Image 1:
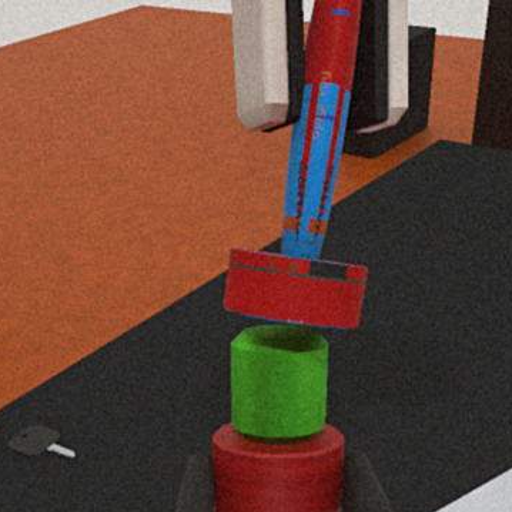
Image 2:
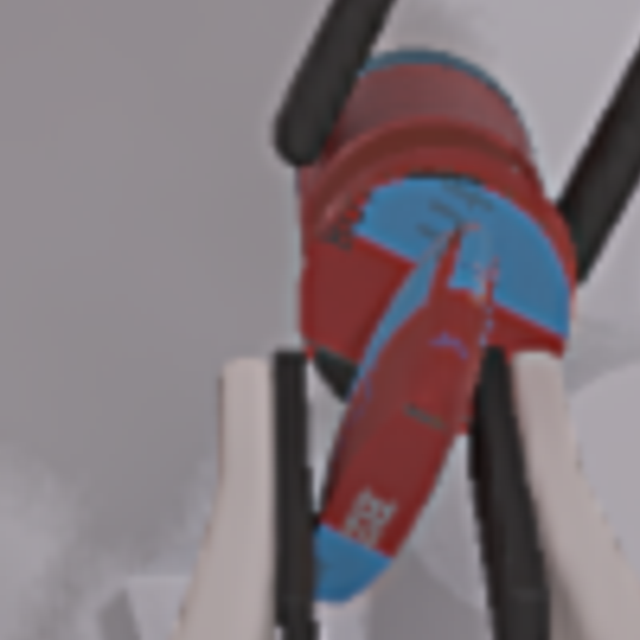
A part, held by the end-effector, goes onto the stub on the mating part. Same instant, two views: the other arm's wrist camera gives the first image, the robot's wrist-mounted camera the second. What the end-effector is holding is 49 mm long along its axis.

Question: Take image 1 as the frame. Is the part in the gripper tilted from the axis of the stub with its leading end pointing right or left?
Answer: Left
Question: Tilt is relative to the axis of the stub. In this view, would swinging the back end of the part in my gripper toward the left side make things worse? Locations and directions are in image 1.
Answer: No
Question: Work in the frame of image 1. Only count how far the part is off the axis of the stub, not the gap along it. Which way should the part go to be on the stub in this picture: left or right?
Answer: left
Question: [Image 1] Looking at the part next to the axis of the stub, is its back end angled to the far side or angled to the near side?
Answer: Far side
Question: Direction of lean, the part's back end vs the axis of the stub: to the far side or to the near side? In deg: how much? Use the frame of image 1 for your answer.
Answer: 5° to the far side
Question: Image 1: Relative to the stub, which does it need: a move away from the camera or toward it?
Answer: away
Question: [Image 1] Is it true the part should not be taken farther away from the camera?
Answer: No
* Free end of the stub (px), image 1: (279, 331)
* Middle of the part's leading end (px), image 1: (290, 317)
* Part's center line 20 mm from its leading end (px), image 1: (310, 185)
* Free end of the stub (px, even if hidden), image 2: (440, 304)
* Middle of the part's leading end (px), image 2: (443, 273)
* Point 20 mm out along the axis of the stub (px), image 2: (457, 386)
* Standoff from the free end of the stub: 3 mm
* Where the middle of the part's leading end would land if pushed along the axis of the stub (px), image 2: (440, 263)
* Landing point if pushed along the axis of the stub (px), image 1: (290, 334)
